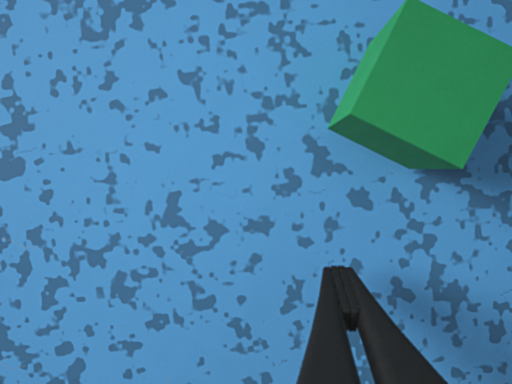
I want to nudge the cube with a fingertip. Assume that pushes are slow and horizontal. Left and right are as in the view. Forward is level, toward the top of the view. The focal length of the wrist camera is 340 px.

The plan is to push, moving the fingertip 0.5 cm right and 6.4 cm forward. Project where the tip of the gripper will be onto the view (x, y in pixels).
(354, 71)

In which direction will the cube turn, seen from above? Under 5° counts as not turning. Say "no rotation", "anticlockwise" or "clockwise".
clockwise

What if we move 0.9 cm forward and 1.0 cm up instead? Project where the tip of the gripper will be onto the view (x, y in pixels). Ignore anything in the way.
(343, 253)

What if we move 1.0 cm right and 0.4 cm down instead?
(363, 270)

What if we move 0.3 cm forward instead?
(336, 265)
